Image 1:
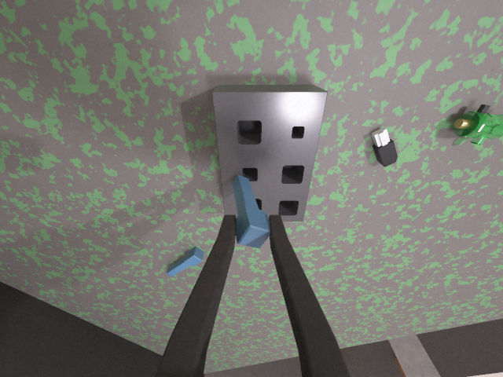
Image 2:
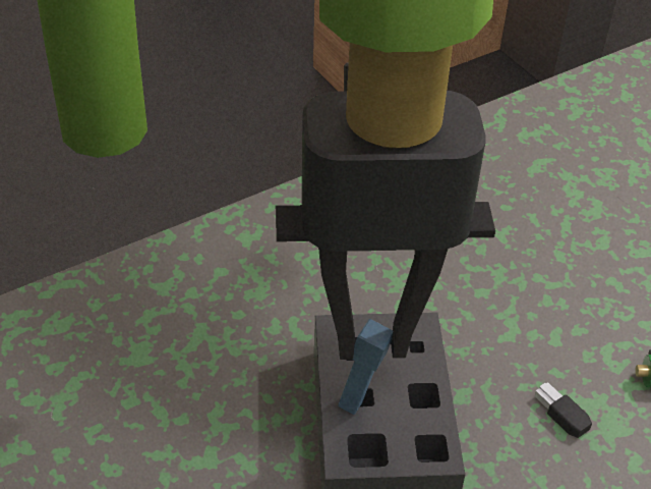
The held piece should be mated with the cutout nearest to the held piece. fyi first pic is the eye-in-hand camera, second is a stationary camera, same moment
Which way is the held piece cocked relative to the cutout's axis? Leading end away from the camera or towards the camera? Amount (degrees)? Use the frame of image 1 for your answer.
1 deg away
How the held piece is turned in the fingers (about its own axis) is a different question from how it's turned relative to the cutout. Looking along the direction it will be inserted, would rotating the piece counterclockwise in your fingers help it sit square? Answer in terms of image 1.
Yes
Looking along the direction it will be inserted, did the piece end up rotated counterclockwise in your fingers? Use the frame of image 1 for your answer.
No
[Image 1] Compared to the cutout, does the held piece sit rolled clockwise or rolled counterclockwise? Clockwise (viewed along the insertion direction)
clockwise
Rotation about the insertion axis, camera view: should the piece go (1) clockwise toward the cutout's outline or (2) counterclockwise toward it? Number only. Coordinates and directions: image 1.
2
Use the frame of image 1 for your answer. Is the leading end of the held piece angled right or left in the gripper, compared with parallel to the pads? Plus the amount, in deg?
10 deg left
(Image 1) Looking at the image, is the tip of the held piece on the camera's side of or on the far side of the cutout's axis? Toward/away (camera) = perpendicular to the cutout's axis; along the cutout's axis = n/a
far side
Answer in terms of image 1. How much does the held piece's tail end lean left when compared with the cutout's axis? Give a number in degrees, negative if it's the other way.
-10
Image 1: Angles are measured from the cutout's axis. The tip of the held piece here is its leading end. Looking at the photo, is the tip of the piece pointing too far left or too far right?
It's pointing too far left.
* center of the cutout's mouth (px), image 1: [249, 174]
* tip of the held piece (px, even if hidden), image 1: [240, 181]
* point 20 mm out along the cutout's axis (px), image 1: [249, 186]
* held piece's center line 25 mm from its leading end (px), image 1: [244, 197]
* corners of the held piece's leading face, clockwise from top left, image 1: [237, 175], [248, 179], [242, 188], [232, 184]
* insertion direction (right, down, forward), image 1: [0.00, -0.55, 0.83]
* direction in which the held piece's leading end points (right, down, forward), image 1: [-0.18, -0.54, 0.82]
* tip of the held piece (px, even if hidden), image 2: [349, 404]
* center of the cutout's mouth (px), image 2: [362, 397]
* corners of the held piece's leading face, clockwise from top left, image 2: [345, 394], [360, 402], [353, 414], [338, 406]
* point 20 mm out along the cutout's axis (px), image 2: [364, 378]
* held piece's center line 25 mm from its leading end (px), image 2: [358, 380]
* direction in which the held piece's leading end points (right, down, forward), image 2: [-0.21, 0.69, 0.69]
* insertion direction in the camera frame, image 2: [-0.03, 0.70, 0.72]
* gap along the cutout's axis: 1 mm
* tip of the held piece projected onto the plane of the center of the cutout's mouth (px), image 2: [349, 405]
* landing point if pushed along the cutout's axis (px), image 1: [240, 180]
